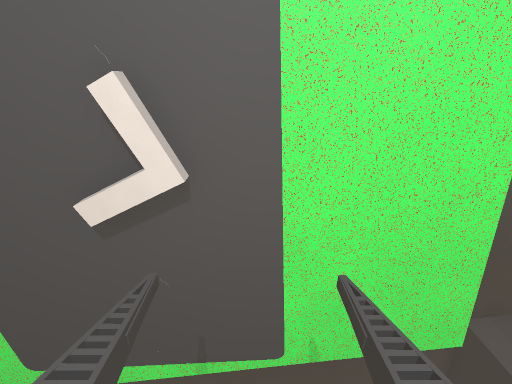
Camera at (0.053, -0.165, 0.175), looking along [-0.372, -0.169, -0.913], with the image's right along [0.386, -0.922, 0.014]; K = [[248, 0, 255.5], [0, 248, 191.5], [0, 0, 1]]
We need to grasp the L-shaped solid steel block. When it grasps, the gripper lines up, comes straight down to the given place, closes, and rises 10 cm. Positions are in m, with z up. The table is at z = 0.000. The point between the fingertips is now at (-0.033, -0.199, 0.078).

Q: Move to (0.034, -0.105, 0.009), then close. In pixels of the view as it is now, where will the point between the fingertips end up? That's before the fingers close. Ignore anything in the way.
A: (146, 70)

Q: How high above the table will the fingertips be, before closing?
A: 0.009 m

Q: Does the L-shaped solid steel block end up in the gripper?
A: No.

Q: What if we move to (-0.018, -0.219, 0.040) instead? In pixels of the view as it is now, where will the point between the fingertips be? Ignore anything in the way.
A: (287, 229)

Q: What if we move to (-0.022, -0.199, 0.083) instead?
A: (257, 270)
